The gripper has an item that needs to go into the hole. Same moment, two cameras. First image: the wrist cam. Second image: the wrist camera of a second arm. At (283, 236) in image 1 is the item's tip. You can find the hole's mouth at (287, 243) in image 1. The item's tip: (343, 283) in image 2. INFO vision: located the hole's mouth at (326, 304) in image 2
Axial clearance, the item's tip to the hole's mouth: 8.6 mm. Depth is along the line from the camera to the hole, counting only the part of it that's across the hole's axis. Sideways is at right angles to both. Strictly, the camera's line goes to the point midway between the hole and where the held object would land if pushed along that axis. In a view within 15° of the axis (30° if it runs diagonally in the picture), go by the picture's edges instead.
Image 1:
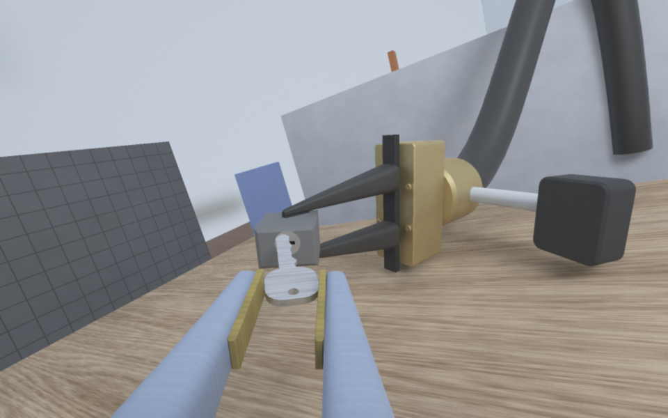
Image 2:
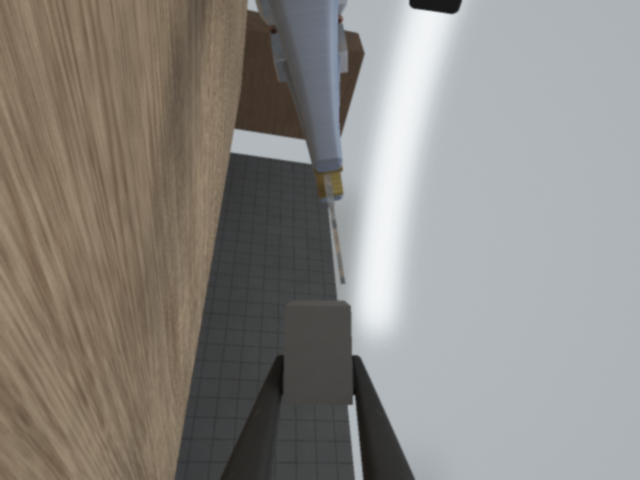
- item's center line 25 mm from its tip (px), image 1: (287, 261)
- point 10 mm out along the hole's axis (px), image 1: (284, 249)
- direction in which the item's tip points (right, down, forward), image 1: [-0.23, -0.35, 0.91]
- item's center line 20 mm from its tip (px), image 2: (335, 235)
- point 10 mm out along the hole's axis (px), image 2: (326, 280)
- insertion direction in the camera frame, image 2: [0.00, 0.96, -0.27]
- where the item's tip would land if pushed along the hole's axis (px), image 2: (343, 305)
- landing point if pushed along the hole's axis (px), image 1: (285, 230)
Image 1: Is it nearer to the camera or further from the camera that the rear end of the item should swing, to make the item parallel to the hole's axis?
nearer
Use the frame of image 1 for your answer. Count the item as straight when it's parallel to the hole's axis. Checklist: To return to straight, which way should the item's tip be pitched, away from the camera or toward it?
The tip should be pitched 2° away from the camera.
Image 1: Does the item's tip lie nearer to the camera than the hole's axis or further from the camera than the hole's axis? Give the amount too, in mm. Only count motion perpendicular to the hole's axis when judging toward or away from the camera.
6.0 mm nearer
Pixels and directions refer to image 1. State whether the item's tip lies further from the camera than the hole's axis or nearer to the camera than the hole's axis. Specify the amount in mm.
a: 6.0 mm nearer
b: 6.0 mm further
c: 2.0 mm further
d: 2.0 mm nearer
a
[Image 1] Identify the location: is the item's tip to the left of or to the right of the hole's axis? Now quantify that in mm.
3.5 mm left
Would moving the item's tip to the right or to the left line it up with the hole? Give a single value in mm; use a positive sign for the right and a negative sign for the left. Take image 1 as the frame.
3.5
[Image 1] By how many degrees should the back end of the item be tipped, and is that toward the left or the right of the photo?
14°, toward the left.
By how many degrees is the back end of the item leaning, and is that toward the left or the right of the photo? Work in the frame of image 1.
14°, toward the right.
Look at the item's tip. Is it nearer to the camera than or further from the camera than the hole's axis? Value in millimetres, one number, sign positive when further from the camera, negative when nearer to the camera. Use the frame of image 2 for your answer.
0.6
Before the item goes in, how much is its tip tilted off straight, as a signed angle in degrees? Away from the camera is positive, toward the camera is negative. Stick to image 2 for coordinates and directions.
+12°
